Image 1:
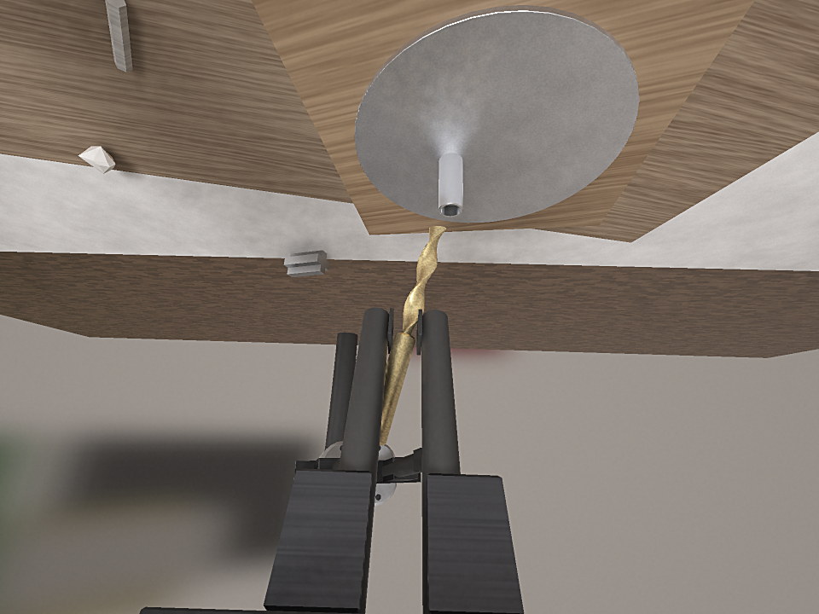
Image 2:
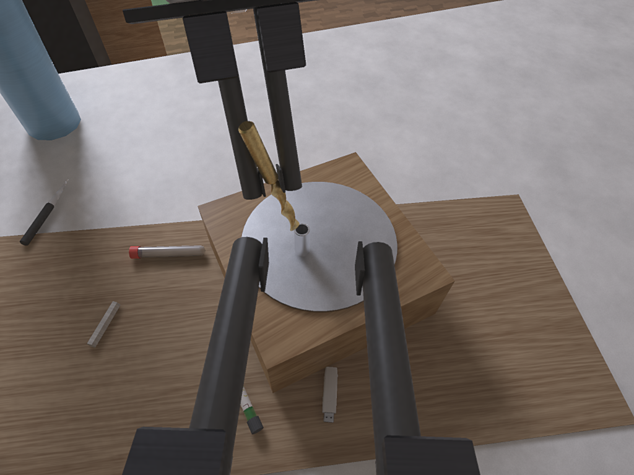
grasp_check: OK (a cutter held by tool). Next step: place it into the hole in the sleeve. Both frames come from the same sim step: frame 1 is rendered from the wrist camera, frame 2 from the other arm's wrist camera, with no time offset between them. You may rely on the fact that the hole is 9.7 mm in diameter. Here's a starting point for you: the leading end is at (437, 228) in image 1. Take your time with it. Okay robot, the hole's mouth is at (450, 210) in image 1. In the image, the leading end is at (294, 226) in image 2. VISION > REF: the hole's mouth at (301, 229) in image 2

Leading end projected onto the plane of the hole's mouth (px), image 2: (294, 233)
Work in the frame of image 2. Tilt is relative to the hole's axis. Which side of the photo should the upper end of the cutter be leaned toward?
The right.
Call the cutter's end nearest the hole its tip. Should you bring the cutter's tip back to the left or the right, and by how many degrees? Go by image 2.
The left, 14°
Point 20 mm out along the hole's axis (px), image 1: (450, 246)
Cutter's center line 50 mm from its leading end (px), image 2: (274, 185)
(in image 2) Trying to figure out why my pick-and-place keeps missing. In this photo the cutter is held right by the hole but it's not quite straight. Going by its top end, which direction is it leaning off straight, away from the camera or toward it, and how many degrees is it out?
Toward the camera, 3°
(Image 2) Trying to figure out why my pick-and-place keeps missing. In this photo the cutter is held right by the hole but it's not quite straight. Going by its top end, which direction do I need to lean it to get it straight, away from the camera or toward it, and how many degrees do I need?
Away from the camera, 3°
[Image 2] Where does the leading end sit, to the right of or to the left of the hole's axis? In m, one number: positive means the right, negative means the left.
-0.005
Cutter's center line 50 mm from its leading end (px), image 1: (410, 321)
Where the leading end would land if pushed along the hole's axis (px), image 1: (437, 212)
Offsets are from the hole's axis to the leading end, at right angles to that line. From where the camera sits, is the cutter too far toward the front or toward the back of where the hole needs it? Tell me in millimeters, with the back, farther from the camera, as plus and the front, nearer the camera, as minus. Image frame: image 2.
-4 mm
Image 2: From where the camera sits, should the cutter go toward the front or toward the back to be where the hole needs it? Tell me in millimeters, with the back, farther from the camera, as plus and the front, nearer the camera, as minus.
+4 mm
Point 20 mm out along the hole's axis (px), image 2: (301, 213)
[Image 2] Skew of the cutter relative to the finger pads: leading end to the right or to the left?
Right
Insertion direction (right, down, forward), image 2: [-0.02, 0.57, 0.82]
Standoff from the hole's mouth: 0.009 m
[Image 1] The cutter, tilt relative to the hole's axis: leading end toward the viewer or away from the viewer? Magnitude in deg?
Away, 2°
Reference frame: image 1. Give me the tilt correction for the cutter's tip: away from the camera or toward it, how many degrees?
Toward the camera, 2°
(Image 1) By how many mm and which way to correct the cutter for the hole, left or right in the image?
6 mm right
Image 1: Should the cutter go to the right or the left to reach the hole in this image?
The right
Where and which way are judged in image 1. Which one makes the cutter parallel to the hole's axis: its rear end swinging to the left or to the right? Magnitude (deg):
Right, 14°
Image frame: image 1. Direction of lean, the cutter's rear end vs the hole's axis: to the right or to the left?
Left
